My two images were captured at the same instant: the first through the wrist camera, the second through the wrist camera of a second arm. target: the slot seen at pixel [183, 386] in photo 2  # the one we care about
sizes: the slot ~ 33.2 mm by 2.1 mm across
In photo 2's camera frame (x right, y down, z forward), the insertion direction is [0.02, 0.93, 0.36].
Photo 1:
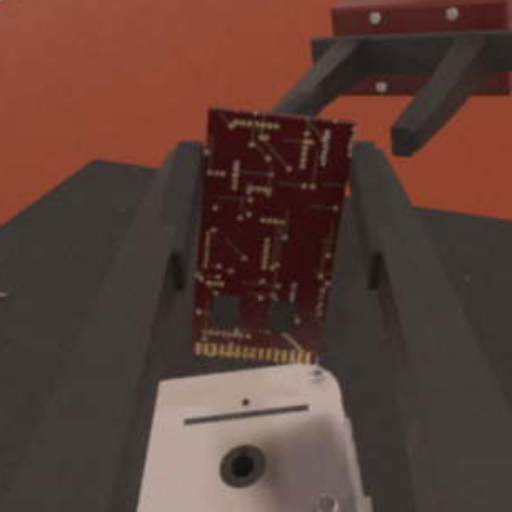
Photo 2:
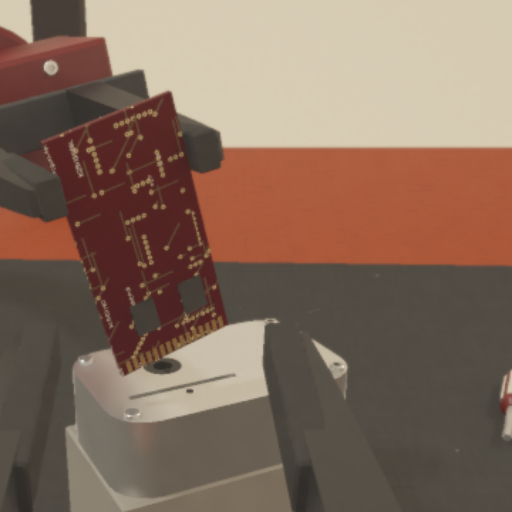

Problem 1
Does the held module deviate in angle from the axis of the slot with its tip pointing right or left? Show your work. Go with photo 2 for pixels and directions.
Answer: Tip at (175, 349)
50 mm back along its center line: (126, 183)
If it were straight, that would be at (172, 165)
The difference has a component of 45.1 px left
At about 4.12 px/mm, that's 45.1 / 4.12 = 10.9 mm
Its tail end leans asin(10.9 / 50) = 13° that way, so its tip points right
Answer: right
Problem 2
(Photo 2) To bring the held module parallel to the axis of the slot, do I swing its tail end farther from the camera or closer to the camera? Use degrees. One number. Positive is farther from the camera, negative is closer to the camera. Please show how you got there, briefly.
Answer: If it were straight, the held module would be seen about 65° from end-on
It's seen about 55° from end-on
Its tail end leans 65 - 55 = 10° closer to the camera, so its tip points farther from the camera
Answer: 10
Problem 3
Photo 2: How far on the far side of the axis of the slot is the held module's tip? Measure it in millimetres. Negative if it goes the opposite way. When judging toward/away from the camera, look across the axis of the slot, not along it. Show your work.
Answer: Photo 2: tip at (175, 349), slot at (183, 386)
Photo 1: tip at (253, 358), slot at (245, 414)
Let g be the gap along the axis, d the offset away from photo 2's camera, and s the offset to the right in photo 2
s ≈ -2.3 mm
In photo 2 it looks 9.7 mm out along the axis: 0.89 g + 0.46 d = 9.7
In photo 1 it looks 12.1 mm out along the axis: 0.67 g - 0.56 d + 0.49 s = 12.1
Solving: g = 14.3 mm, d = -6.5 mm
Answer: -6.5
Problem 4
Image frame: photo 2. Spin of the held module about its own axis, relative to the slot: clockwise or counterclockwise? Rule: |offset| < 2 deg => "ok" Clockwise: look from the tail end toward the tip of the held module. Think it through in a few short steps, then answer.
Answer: Across its tip, its midline runs from (121, 376) to (227, 324)
Matched to the slot, that would run from (121, 376) to (227, 324)
So it's rolled about 0°
Answer: ok
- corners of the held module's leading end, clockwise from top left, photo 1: (190, 350), (316, 361), (317, 366), (190, 354)
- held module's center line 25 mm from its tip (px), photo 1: (263, 276)
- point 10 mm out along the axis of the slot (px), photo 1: (237, 387)
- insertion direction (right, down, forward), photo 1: [0.18, 0.89, 0.42]
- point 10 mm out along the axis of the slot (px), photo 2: (183, 353)
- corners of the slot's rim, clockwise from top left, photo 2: (127, 396), (233, 373), (237, 375), (130, 399)
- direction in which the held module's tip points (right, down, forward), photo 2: [0.24, 0.82, 0.52]
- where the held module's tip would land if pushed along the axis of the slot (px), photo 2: (175, 397)
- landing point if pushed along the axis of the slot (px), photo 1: (264, 397)
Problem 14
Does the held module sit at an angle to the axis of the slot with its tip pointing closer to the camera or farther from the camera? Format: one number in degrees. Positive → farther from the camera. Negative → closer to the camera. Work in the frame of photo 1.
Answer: 0
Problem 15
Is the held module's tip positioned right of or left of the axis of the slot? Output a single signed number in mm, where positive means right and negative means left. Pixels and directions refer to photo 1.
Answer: 5.9
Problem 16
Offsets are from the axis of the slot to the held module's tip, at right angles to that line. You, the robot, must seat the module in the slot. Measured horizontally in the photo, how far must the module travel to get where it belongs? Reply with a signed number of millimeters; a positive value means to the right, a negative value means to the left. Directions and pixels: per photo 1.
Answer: -5.9 mm
